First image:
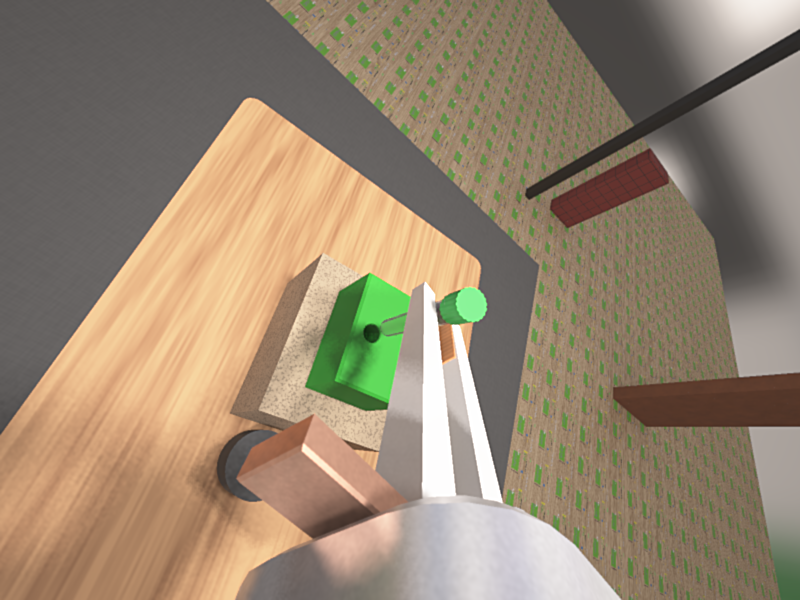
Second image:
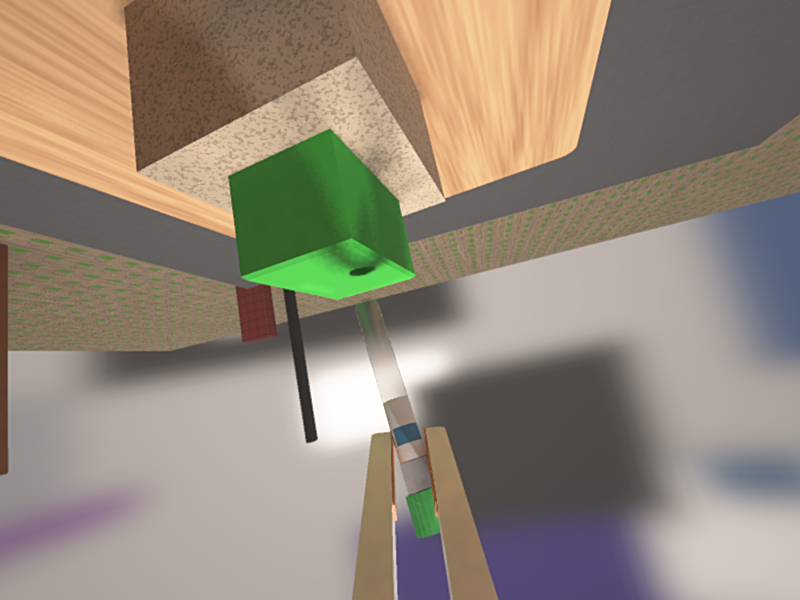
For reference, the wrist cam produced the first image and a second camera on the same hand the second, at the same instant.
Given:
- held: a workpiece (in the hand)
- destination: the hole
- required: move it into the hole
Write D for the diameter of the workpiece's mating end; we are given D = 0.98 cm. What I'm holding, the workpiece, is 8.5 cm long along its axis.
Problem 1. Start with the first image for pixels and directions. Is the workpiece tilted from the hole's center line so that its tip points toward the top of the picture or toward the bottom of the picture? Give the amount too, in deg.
up, 2°
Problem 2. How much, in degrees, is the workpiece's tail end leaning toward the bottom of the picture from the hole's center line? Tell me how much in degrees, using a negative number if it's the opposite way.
2
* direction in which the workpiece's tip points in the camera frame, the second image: [-0.29, -0.85, 0.43]
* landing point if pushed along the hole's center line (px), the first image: (374, 332)
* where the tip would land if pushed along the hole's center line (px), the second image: (359, 273)
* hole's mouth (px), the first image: (372, 333)
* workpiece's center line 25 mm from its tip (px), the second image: (382, 358)
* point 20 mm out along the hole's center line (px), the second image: (371, 317)
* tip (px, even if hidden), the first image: (387, 328)
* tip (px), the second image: (365, 303)
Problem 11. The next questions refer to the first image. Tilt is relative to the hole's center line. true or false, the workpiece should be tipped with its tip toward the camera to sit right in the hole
true
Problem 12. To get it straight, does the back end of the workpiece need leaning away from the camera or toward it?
Away from the camera
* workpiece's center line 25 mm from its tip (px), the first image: (405, 323)
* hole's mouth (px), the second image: (362, 271)
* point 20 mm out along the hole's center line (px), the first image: (391, 326)
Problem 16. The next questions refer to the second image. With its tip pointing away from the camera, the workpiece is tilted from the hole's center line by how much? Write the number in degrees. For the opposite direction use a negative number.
15
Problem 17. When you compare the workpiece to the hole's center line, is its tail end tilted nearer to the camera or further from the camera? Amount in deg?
nearer, 15°
